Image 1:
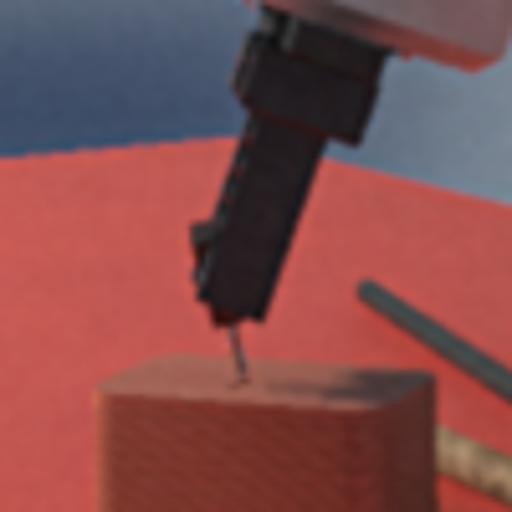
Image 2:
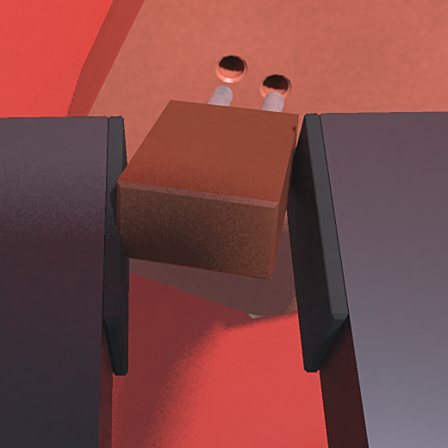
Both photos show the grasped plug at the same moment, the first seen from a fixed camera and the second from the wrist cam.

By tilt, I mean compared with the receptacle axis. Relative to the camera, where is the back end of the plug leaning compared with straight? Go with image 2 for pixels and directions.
Toward the camera
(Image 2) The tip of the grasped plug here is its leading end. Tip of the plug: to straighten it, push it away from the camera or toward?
Toward
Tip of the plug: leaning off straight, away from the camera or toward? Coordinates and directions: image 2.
Away
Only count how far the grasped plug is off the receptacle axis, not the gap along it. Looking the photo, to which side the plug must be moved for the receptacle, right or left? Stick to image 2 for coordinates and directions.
Right
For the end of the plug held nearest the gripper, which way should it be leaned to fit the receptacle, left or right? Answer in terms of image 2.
right
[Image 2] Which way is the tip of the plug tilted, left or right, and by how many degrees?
Right, 9 degrees
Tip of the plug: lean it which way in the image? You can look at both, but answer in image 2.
Left
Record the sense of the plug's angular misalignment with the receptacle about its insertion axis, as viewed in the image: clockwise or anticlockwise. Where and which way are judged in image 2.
anticlockwise
